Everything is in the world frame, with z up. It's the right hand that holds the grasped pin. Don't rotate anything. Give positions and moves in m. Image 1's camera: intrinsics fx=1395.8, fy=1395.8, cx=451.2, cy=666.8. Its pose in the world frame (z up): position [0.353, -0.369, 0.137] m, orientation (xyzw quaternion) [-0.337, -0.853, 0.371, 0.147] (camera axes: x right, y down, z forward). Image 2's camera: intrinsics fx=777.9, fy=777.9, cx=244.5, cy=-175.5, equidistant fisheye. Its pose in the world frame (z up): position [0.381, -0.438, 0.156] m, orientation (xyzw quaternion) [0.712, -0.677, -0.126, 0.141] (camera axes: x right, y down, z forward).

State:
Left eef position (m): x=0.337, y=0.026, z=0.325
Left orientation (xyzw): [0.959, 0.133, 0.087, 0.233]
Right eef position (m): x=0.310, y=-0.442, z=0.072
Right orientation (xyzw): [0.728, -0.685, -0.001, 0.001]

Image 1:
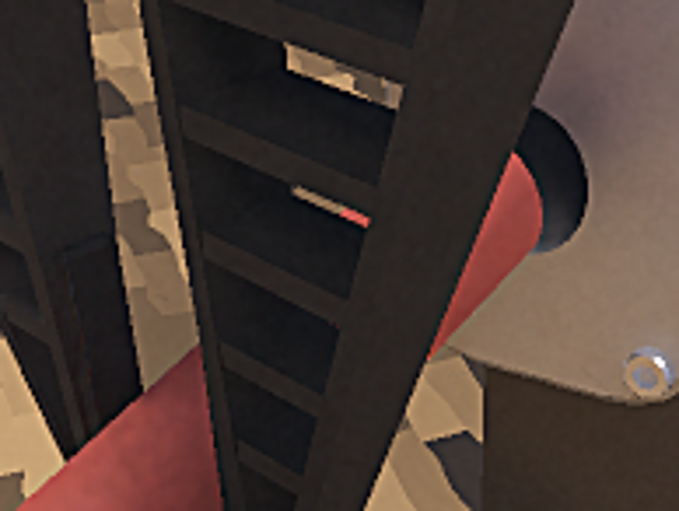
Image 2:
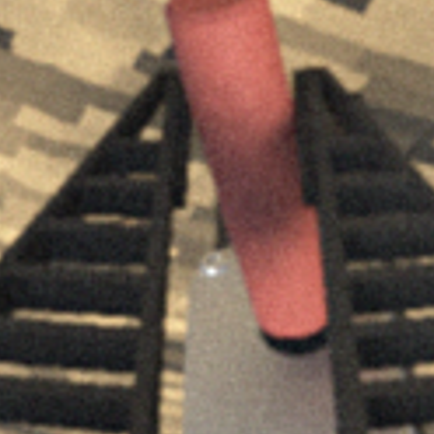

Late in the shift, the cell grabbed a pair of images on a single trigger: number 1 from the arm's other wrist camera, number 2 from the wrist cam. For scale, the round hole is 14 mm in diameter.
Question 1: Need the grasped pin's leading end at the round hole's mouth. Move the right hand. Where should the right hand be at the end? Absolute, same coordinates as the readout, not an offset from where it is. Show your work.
Now at x=0.310, y=-0.442, z=0.072
Move by x=-0.006, y=-0.001, z=-0.001
x: 0.310 - 0.006 = 0.304
y: -0.442 - 0.001 = -0.443
z: 0.072 - 0.001 = 0.071
Final answer: x=0.304, y=-0.443, z=0.071

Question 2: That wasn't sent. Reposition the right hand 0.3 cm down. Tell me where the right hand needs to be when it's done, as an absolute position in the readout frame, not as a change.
x=0.310, y=-0.442, z=0.069
